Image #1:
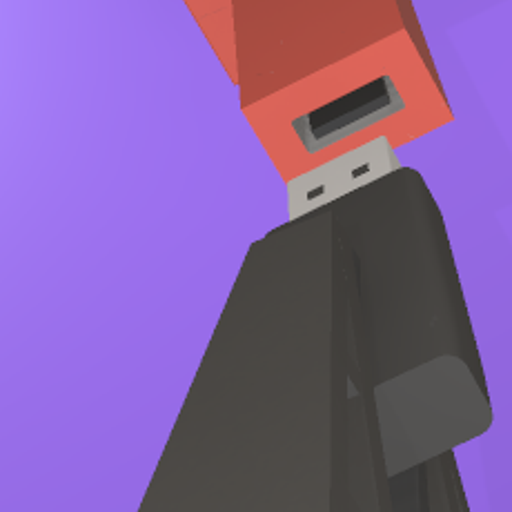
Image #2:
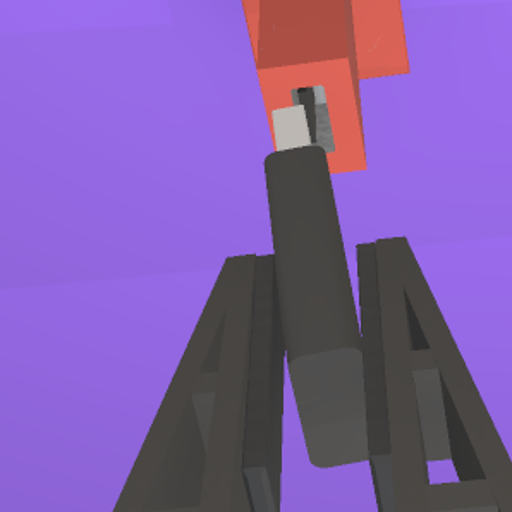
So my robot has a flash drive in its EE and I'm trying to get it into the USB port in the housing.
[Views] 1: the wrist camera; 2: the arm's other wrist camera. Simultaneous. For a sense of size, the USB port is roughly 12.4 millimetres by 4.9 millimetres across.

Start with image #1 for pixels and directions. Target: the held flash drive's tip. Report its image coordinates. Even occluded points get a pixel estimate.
(344, 174)

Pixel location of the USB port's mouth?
(348, 114)

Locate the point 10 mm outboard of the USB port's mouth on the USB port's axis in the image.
(358, 160)

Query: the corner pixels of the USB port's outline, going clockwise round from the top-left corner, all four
(289, 121), (387, 73), (406, 107), (309, 154)

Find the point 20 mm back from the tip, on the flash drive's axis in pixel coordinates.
(357, 270)

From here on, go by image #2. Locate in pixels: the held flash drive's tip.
(294, 140)

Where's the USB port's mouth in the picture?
(313, 120)

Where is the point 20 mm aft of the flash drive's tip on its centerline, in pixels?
(310, 241)

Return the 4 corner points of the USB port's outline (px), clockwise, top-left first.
(289, 89), (323, 84), (335, 151), (303, 155)

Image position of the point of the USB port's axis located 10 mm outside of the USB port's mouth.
(314, 166)

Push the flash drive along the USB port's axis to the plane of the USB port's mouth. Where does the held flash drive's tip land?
(294, 109)

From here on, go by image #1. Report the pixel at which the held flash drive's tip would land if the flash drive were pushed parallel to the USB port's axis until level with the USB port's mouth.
(337, 141)

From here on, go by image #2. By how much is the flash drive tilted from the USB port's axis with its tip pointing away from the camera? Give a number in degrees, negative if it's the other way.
1

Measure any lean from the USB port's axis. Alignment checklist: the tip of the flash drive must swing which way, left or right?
right

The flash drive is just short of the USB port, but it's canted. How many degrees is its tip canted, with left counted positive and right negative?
+5°

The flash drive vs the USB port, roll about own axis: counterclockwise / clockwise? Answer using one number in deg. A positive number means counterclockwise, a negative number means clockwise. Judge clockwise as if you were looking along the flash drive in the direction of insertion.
0
